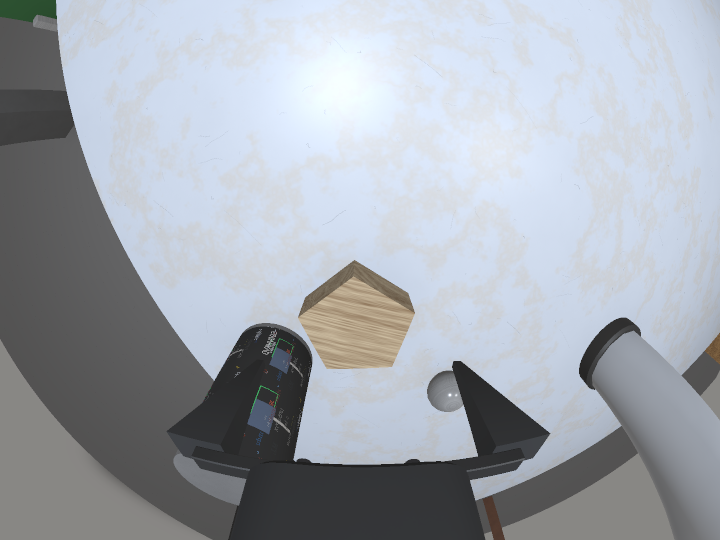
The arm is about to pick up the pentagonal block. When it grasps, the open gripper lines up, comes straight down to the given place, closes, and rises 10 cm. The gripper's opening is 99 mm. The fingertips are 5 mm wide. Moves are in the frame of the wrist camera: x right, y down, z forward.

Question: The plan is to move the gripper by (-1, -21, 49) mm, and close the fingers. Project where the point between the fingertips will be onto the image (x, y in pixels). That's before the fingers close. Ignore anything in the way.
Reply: (357, 312)

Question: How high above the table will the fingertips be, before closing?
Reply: 18 mm

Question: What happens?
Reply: It's held firmly, and lifts cleanly.
